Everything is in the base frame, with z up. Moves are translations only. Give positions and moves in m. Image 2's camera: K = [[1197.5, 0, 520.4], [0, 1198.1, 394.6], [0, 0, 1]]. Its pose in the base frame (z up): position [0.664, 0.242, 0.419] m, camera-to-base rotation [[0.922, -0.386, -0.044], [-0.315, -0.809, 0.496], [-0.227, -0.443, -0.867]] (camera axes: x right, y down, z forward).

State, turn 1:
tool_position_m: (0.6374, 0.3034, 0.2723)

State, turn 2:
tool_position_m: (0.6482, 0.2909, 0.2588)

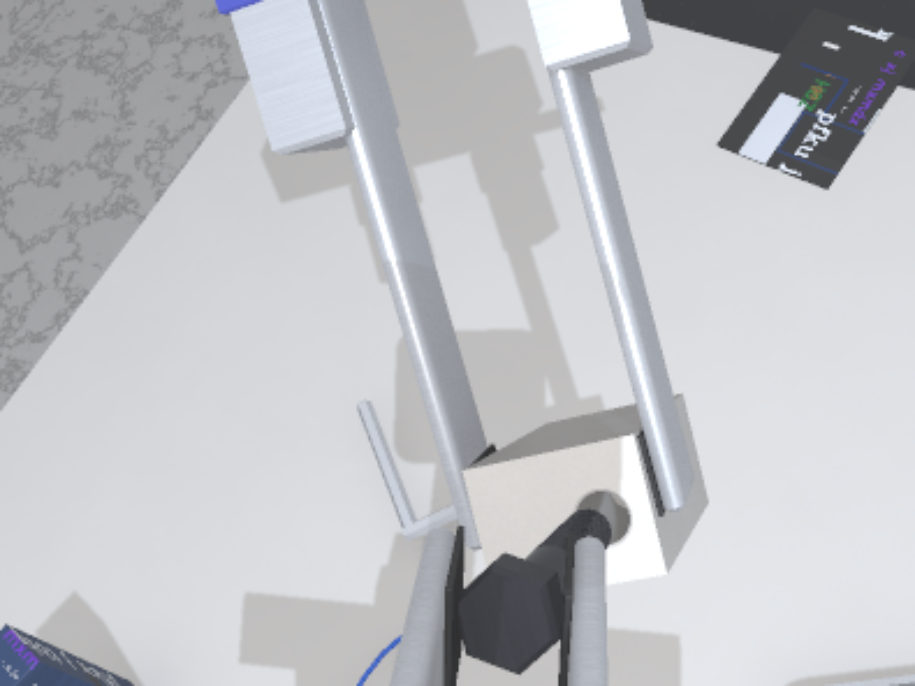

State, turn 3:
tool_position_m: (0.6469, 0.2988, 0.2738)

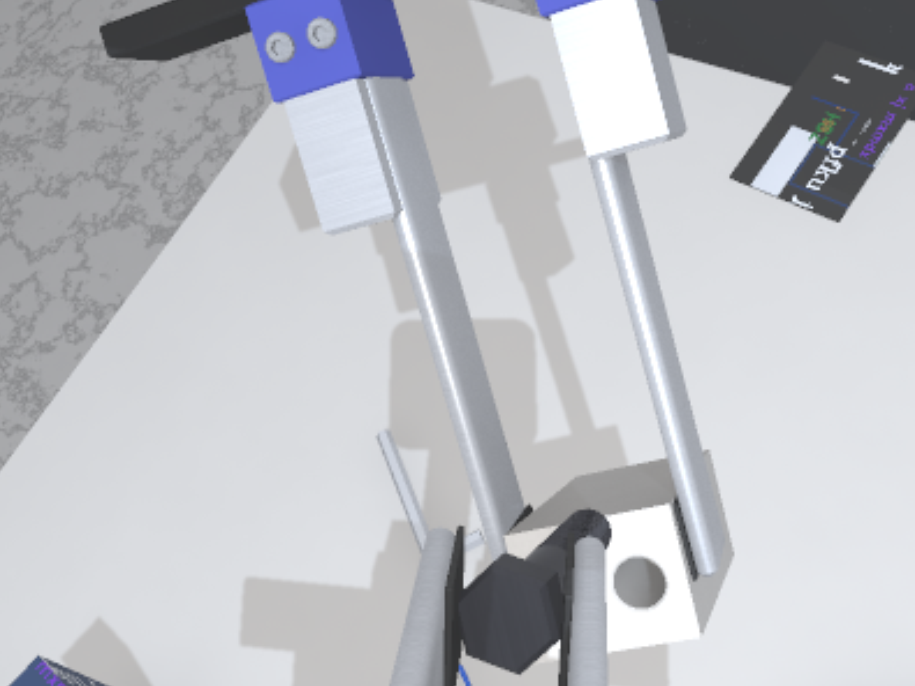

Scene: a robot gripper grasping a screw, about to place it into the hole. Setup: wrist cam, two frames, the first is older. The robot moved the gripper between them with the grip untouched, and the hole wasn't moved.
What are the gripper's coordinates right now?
(0.6469, 0.2988, 0.2738)

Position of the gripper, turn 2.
(0.6482, 0.2909, 0.2588)

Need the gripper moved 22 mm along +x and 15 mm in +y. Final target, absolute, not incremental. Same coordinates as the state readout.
(0.6689, 0.3138, 0.2738)
